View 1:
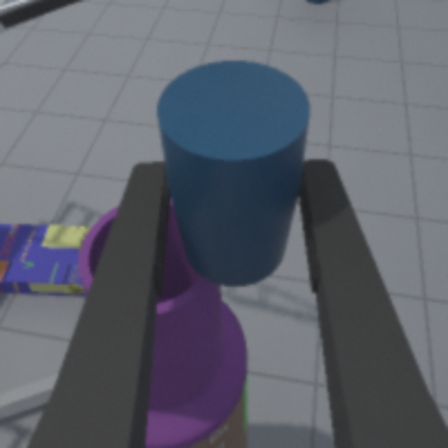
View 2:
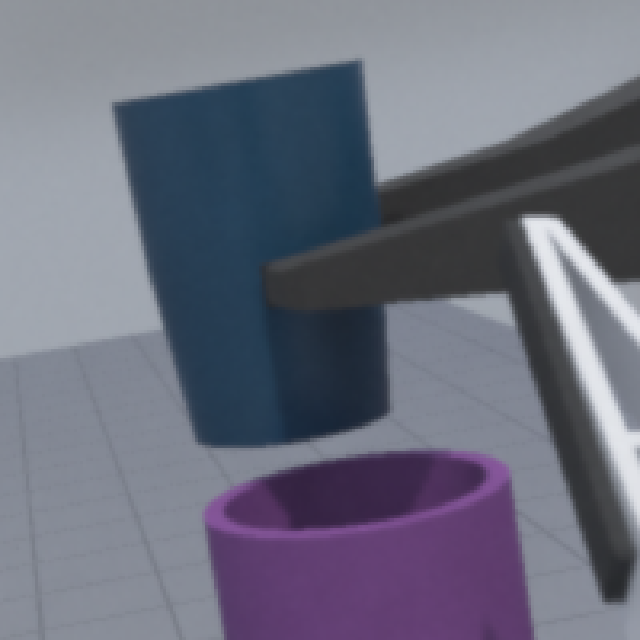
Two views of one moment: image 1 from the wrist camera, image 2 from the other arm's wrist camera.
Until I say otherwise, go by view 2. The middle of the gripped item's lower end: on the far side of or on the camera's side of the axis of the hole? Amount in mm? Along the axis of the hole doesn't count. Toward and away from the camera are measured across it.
Far side, 18 mm
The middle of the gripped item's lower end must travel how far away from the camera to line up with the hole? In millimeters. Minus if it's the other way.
-18
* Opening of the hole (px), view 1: (149, 250)
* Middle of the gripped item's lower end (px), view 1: (234, 241)
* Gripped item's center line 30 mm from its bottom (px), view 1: (233, 136)
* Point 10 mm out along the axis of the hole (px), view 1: (145, 219)
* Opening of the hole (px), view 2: (354, 490)
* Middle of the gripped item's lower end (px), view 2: (292, 422)
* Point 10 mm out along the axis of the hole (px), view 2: (338, 392)
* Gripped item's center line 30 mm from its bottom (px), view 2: (247, 151)
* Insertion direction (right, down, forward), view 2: [0.17, 0.98, 0.13]
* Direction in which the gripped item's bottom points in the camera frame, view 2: [0.17, 0.98, 0.13]
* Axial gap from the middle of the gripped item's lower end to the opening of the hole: 4 mm
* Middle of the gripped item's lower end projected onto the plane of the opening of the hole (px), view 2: (298, 458)
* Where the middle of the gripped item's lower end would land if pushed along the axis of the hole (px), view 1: (234, 253)
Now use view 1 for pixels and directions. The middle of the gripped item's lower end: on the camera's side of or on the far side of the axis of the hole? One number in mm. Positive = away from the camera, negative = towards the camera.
-3
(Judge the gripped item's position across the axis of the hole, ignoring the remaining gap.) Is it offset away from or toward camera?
Toward
